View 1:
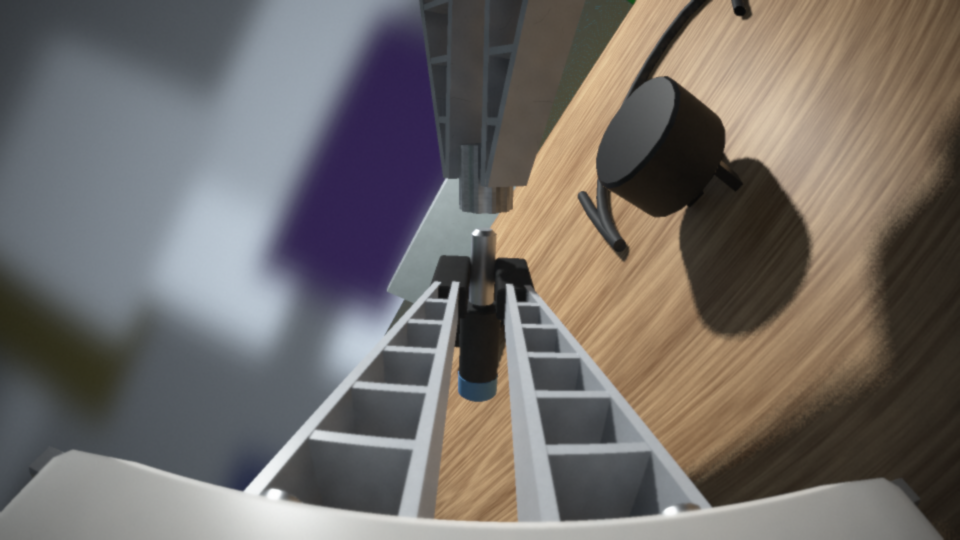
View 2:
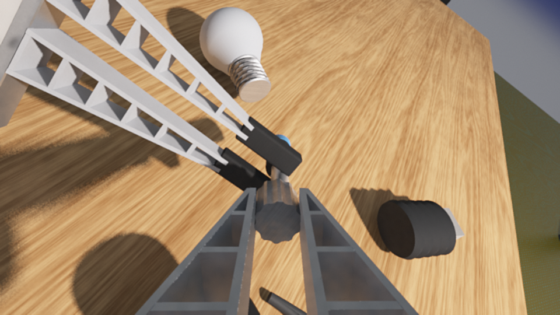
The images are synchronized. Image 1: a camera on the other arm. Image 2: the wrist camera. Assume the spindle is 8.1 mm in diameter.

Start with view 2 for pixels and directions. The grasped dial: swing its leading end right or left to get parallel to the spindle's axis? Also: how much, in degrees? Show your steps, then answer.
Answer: Leading end at (276, 197)
20 mm back along its center line: (278, 222)
If it were straight, that would be at (276, 224)
The difference has a component of 1.2 px right
At about 2.87 px/mm, that's 1.2 / 2.87 = 0.4 mm
Its rear end leans asin(0.4 / 20) = 1° that way, so its leading end points left
Answer: Right, 1 degree

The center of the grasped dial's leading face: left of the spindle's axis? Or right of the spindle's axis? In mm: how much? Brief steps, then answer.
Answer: Leading end at (276, 197), spindle at (280, 191)
Gap along the axis ≈ 7.0 mm
Pushed straight on, it lands at (276, 189)
Its miss has a component of 3.6 px left
Scale that way ≈ 2.34 px/mm
Offset = 3.6 / 2.34 = 1.5 mm
Answer: Left, 1.5 mm

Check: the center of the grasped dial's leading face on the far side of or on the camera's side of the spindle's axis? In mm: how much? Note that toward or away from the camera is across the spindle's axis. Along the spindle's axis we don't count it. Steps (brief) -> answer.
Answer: View 2: leading end at (276, 197), spindle at (280, 191)
View 1: leading end at (486, 208), spindle at (484, 229)
Let g be the gap along the axis, d the offset away from view 2's camera, and s the offset to the right in view 2
s ≈ -1.5 mm
In view 2 it looks 2.4 mm out along the axis: 0.45 g + 0.89 d + 0.01 s = 2.4
In view 1 it looks 6.5 mm out along the axis: 0.97 g + 0.14 d + 0.17 s = 6.5
Solving: g = 7.1 mm, d = -0.9 mm
Answer: Camera's side, 0.9 mm
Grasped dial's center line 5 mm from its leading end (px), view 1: (486, 193)
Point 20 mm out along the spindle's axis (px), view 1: (487, 167)
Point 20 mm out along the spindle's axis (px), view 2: (281, 216)
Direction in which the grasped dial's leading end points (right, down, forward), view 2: [-0.05, -0.31, 0.95]
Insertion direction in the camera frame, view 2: [-0.03, -0.35, 0.94]
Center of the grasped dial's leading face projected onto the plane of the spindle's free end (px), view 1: (485, 230)

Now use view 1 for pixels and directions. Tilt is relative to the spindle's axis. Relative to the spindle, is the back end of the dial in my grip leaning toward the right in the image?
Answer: No

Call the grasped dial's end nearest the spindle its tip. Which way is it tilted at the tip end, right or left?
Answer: right

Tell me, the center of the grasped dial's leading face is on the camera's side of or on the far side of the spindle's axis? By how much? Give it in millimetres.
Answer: Camera's side, 1.8 mm

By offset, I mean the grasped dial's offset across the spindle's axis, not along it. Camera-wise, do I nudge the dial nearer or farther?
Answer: farther
